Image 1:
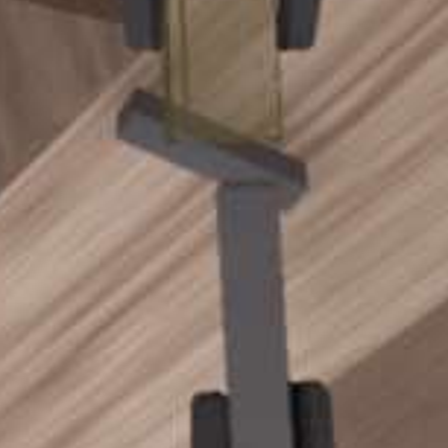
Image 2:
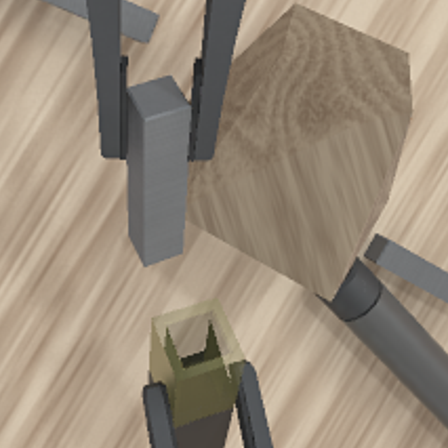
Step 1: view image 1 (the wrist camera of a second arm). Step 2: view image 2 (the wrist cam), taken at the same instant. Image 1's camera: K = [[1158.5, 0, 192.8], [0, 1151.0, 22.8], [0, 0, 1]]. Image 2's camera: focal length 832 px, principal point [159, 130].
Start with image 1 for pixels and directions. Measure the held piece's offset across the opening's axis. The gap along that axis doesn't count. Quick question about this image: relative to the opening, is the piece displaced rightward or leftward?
It's displaced rightward.
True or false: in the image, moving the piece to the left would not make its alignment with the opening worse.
True
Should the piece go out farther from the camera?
No
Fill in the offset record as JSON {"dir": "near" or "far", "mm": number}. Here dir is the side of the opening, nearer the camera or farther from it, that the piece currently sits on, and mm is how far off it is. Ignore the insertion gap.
{"dir": "far", "mm": 17}
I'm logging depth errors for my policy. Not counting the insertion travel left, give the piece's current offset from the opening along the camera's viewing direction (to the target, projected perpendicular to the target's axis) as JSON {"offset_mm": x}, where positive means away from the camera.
{"offset_mm": 17}
